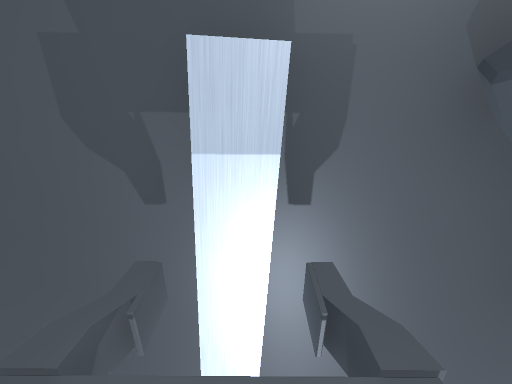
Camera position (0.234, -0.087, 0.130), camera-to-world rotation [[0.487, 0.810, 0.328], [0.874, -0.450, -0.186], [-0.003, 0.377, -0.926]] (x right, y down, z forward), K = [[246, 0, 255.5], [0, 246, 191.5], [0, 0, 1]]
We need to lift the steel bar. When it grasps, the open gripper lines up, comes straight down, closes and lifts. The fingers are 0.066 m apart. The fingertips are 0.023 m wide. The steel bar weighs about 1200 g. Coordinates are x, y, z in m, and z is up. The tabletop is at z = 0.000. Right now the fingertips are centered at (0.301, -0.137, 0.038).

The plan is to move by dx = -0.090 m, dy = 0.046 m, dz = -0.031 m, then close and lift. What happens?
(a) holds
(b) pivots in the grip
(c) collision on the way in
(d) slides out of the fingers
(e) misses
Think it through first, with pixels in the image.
Open fingertips: (148, 48) and (299, 48)
Their height above the table: 0.007 m
Way in: clear.
The fingers overlap it by 0.010 m from their tips.
Width at the pads: 0.041 m
Once gripped, the pads press on it head-on.
Weight: about 1200 g
Center of mass: (234, 249), 0.101 m horizontally from the middle of where it's gripped
That's more twist than the pads can resist.
Answer: b

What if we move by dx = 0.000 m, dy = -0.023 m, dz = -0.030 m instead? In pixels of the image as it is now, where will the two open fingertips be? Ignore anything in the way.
(152, 259) and (261, 259)
